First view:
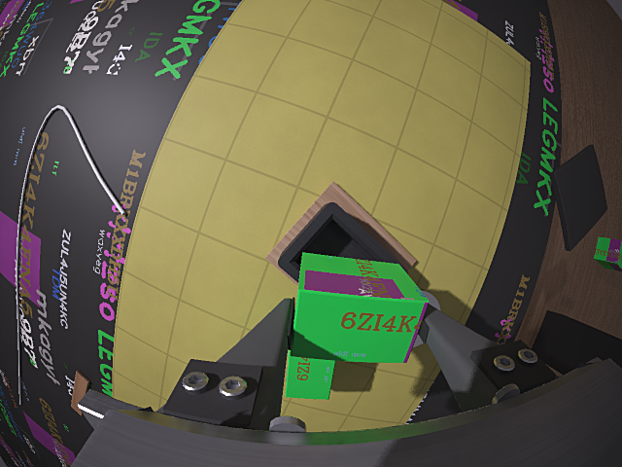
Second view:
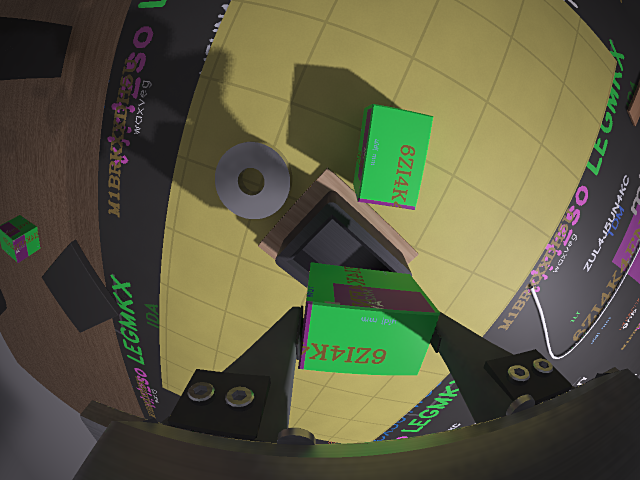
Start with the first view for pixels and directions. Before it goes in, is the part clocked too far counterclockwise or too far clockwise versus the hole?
counterclockwise
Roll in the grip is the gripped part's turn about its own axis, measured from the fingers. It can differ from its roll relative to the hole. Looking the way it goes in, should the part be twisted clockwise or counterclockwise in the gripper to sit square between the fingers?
It should be twisted counterclockwise in the gripper.
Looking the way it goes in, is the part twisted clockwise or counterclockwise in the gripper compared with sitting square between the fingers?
It's twisted clockwise in the gripper.
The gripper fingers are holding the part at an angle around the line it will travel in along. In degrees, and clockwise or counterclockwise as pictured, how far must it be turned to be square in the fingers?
8 degrees, counterclockwise
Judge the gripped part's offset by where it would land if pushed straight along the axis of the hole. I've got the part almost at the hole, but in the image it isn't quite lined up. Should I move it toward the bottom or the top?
top
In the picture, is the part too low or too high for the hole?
It's too low in the picture.
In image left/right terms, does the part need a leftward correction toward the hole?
No
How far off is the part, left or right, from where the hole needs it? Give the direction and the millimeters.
3.8 mm left
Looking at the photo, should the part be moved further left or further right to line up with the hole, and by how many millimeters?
Further right, 3.8 mm
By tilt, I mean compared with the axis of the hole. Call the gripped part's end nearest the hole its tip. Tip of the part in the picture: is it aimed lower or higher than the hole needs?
higher
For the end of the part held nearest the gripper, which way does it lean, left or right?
left
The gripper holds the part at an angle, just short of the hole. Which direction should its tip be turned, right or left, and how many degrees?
Left, 3 degrees
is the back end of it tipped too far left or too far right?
left
